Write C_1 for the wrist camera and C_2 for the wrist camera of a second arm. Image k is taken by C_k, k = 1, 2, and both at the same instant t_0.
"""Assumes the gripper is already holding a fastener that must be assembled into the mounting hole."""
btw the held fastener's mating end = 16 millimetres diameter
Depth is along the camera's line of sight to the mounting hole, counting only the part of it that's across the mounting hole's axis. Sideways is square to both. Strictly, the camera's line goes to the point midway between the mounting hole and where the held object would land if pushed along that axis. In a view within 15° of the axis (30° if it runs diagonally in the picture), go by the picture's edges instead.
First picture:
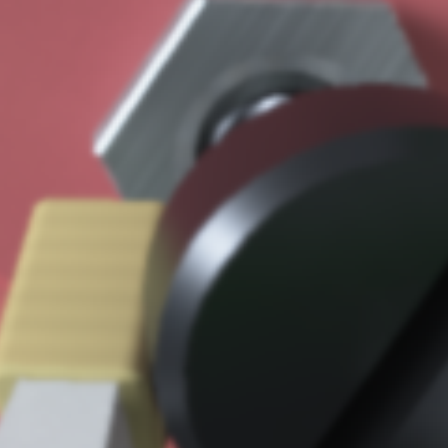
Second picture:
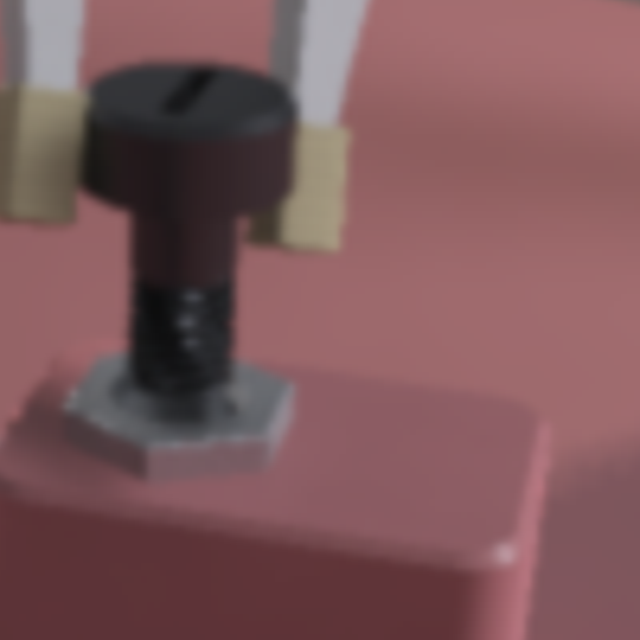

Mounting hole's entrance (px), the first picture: (285, 161)
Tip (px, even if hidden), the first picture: (290, 167)
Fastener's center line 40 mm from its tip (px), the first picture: (394, 344)
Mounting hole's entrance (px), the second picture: (180, 392)
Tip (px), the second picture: (179, 379)
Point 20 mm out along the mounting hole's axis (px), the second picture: (185, 265)
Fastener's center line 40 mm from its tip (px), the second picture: (188, 115)
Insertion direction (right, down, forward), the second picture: [-0.07, 0.88, 0.47]
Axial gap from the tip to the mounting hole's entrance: 2.2 mm
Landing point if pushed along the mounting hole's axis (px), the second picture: (179, 392)
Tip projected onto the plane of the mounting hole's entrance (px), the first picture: (287, 161)
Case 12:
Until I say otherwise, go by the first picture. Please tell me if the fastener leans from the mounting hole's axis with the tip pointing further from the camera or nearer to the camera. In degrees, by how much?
0°
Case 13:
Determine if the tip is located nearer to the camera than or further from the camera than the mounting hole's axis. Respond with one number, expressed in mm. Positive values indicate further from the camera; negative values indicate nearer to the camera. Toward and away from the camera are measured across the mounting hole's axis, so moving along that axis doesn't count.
+0.1
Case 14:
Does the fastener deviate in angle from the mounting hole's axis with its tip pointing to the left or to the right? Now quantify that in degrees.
0°
